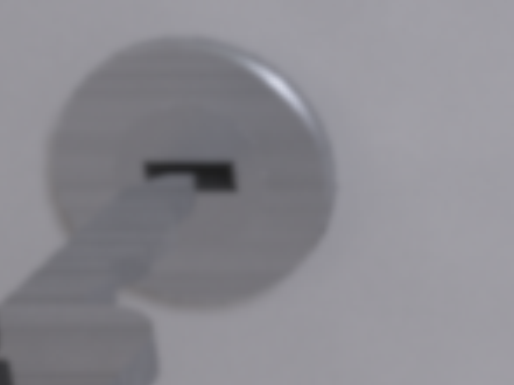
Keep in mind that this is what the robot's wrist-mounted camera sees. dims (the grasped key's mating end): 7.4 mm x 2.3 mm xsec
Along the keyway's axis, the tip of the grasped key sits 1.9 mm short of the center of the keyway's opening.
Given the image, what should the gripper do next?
It's lined up and straight, so push it straight in.
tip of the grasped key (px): (182,187)
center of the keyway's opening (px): (190,176)
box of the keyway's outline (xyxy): [142, 160, 238, 192]
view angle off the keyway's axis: 29°
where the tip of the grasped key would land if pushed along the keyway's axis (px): (189,180)
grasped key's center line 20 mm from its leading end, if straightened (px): (86,281)
